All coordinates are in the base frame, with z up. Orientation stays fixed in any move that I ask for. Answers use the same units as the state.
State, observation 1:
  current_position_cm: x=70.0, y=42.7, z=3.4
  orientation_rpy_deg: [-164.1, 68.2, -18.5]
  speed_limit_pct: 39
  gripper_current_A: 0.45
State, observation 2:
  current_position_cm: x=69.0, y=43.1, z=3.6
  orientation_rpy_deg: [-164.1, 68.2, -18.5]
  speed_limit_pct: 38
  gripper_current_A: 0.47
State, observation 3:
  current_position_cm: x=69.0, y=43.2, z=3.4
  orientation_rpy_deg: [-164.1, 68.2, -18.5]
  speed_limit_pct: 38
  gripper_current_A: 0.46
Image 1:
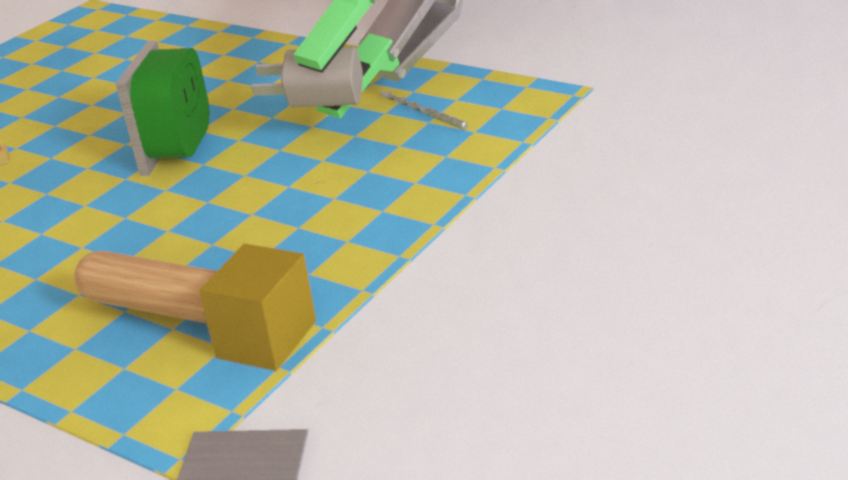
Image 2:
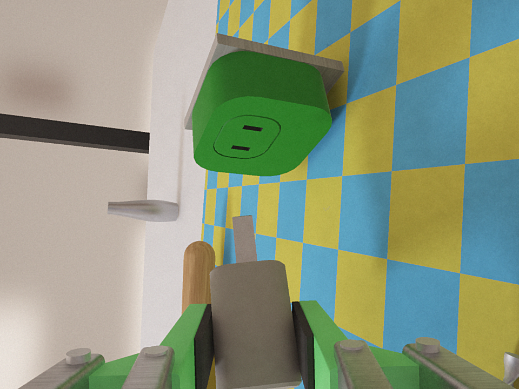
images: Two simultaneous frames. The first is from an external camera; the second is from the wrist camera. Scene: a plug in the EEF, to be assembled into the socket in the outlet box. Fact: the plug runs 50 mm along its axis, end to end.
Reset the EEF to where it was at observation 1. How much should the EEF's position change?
x=1.0, y=-0.5, z=0.0
